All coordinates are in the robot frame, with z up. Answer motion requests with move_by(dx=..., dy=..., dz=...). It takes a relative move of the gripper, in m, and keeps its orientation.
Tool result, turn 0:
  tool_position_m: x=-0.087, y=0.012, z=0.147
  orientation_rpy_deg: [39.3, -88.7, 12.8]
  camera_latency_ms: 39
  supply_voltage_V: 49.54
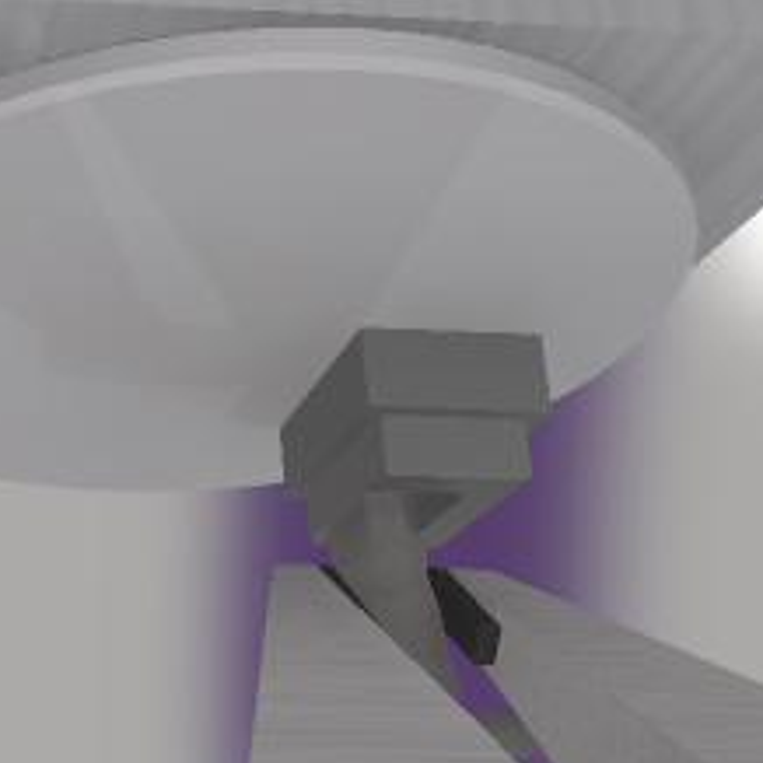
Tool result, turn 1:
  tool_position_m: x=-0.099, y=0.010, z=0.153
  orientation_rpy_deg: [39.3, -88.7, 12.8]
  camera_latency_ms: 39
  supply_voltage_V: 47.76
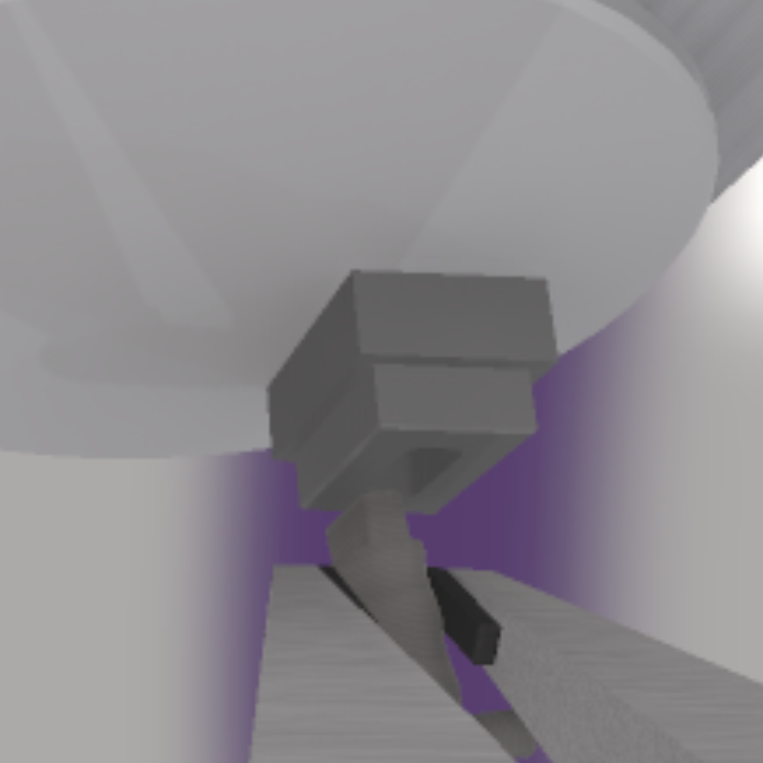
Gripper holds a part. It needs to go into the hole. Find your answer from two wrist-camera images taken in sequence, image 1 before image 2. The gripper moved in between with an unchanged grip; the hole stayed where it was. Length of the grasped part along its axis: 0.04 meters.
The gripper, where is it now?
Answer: x=-0.099, y=0.010, z=0.153
